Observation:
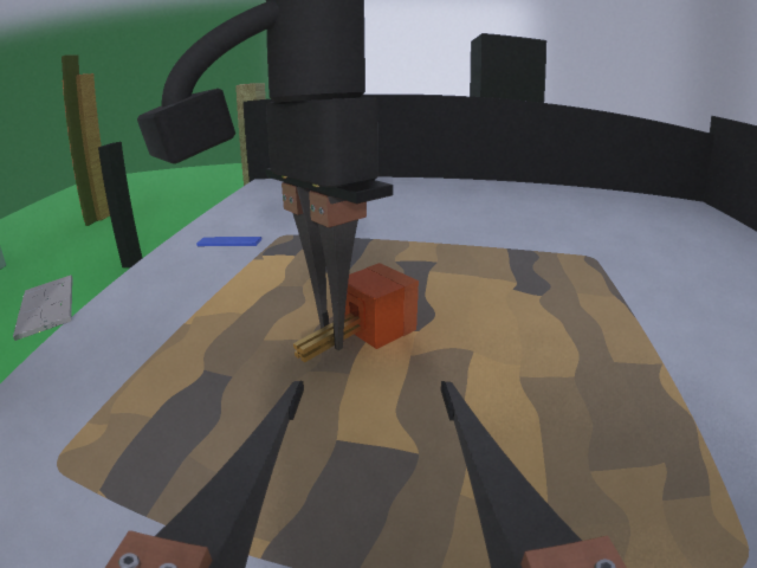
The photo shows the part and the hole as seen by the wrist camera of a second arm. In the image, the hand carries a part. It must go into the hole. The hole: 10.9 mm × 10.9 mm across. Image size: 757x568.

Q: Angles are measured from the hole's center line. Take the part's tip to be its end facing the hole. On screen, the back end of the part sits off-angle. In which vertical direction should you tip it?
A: Up
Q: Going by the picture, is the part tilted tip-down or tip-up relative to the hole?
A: tip-up
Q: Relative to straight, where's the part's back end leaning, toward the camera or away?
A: It's leaning toward the camera.
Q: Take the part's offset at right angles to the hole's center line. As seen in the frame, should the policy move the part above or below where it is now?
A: Above
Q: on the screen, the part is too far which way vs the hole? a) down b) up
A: a
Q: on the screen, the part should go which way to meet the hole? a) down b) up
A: b
